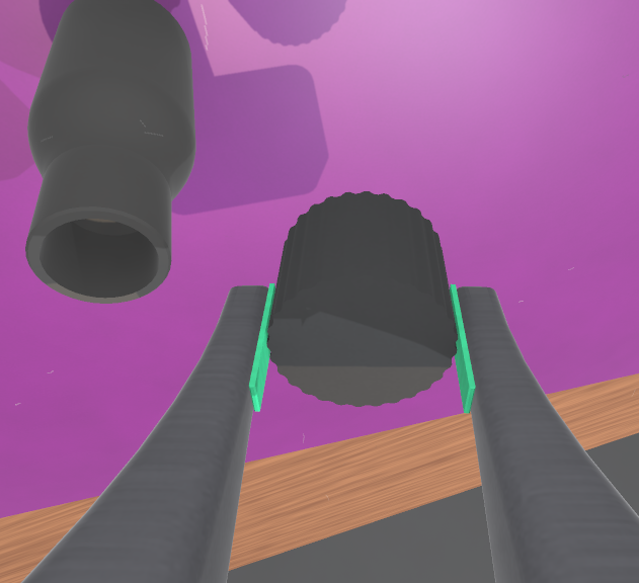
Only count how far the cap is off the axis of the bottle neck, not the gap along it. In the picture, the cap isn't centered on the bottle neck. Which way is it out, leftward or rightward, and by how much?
Rightward, 44.1 mm
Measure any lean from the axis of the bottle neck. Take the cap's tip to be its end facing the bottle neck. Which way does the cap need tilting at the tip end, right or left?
Left
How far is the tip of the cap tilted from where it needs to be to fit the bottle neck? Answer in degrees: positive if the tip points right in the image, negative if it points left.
+14°
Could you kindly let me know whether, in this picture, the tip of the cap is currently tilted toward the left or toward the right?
The tip is tilted toward the right.
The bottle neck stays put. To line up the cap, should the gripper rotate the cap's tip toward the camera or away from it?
Rotate the tip 6° toward the camera.
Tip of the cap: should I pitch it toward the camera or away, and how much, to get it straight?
Toward, 6°
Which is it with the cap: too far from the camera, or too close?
Too far from the camera, 1.0 mm.
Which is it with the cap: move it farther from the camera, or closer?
Move it closer to the camera, 1.0 mm.
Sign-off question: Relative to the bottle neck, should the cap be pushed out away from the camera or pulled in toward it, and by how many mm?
In toward the camera, 1.0 mm
